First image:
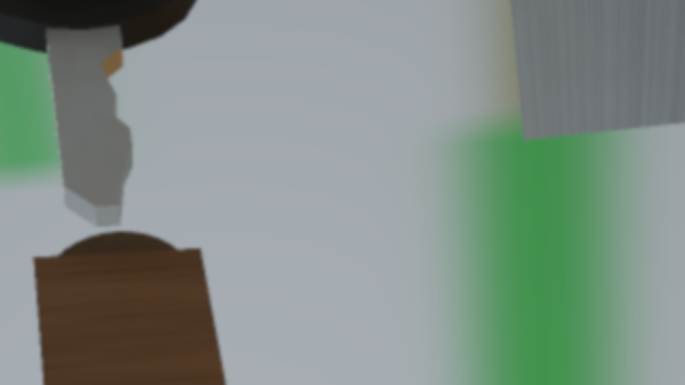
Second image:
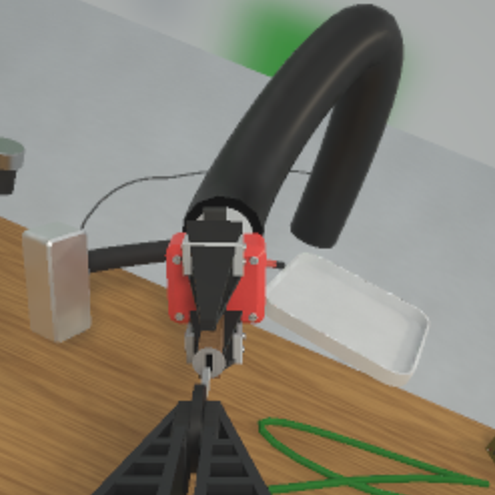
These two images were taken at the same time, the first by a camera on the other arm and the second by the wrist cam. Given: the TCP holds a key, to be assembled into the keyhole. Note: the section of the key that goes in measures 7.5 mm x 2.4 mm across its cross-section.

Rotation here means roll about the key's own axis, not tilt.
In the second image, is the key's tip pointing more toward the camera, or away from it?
away
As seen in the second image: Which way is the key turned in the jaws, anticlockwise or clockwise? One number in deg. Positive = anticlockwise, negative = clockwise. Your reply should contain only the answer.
0
